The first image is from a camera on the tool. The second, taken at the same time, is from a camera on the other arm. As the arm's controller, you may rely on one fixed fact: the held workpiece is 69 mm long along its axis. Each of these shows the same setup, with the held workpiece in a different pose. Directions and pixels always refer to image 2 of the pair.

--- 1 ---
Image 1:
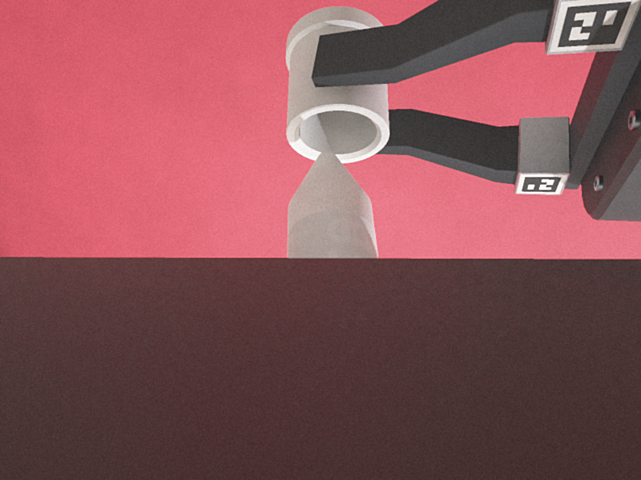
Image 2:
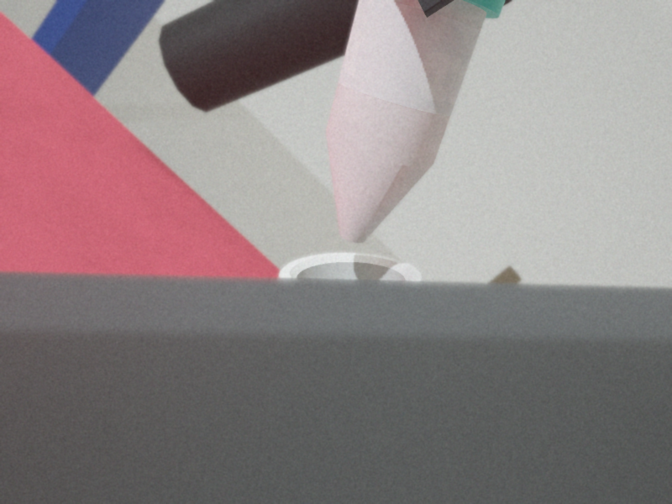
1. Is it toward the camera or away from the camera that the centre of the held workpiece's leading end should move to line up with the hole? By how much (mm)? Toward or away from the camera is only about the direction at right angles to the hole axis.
Toward, 3.6 mm
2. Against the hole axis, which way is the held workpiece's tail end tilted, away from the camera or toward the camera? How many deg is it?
Toward, 7°
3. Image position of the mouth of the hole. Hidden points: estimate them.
(350, 272)
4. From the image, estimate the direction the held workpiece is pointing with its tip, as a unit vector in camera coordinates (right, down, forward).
[-0.26, 0.88, 0.39]

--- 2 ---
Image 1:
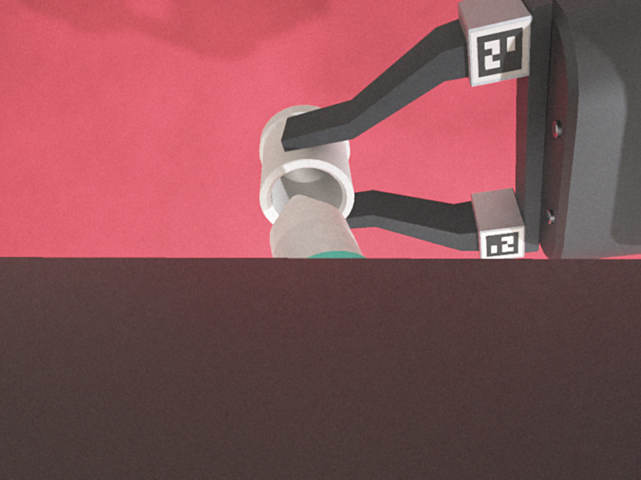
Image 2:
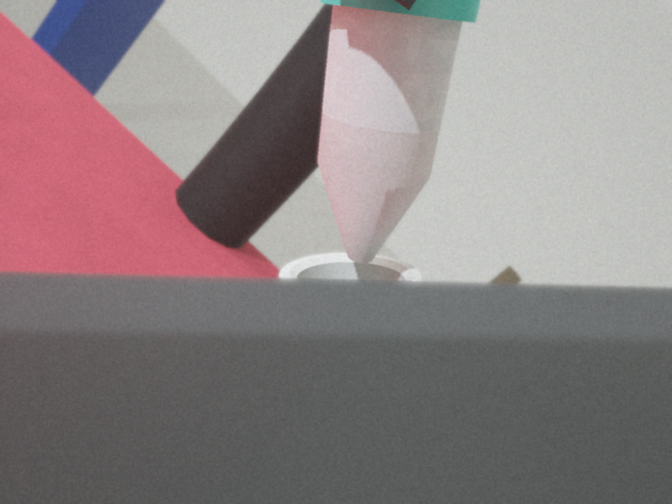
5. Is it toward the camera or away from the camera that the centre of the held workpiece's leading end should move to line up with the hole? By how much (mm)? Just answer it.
Toward, 2.7 mm
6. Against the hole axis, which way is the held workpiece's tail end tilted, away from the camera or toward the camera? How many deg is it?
Toward, 10°
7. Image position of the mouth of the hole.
(350, 272)
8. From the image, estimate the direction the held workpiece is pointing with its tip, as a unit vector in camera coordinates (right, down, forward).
[-0.12, 0.89, 0.45]

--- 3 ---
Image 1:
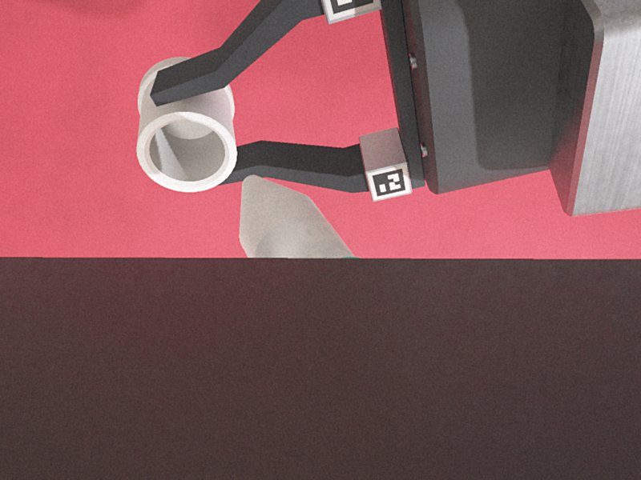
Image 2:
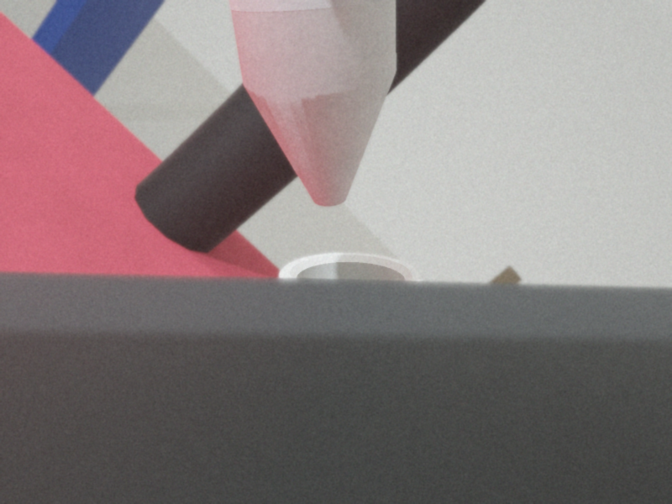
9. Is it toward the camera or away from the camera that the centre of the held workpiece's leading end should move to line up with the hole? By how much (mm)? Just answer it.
Away, 20.1 mm
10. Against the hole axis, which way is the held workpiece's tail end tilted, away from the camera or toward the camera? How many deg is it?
Toward, 15°
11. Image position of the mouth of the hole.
(350, 272)
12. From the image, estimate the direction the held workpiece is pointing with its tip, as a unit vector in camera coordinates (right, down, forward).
[0.07, 0.85, 0.52]
